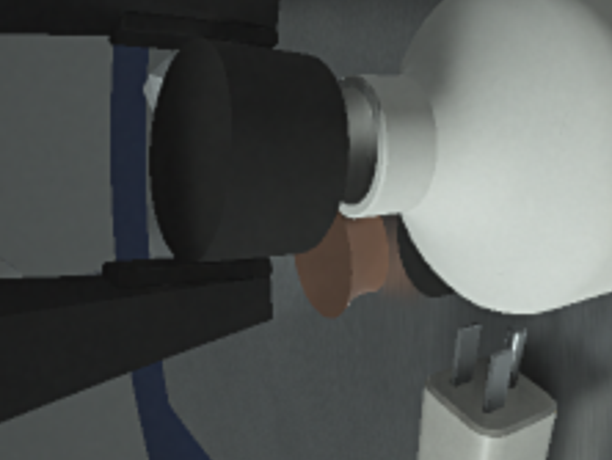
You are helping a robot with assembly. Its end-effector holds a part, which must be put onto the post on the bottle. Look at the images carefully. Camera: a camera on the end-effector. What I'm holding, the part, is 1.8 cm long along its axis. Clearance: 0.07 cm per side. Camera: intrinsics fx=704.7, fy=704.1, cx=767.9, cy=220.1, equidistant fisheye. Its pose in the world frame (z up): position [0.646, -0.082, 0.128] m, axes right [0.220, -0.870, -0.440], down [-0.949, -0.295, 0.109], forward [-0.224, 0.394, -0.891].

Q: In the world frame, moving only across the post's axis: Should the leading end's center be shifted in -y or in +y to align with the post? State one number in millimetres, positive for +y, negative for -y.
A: +1.9

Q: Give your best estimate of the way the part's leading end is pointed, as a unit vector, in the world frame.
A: [-0.11, 0.10, -0.99]

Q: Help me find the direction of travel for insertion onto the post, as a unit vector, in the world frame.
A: [0.00, 0.00, -1.00]

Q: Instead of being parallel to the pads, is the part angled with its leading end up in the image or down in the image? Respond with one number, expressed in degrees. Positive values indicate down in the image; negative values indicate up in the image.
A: 0

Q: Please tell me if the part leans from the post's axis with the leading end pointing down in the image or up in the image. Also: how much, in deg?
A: Down, 5°

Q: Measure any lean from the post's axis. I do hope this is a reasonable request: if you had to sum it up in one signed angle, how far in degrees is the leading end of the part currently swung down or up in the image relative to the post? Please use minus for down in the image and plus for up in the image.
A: -5°

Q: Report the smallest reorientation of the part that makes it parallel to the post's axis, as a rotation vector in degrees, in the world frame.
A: [-6, -6, 0]

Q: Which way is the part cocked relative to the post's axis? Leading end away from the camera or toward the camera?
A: Away

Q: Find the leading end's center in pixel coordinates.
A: (294, 154)

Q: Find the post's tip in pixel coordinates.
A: (348, 146)

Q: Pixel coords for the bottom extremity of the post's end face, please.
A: (351, 215)

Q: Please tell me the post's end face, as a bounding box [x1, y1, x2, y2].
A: [318, 77, 383, 215]

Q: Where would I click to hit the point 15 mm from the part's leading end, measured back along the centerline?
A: (204, 150)

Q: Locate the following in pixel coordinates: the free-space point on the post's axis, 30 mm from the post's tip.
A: (165, 158)

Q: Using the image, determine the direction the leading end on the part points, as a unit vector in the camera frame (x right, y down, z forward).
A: [0.32, -0.03, 0.95]

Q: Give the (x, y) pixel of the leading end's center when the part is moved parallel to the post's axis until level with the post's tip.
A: (353, 150)
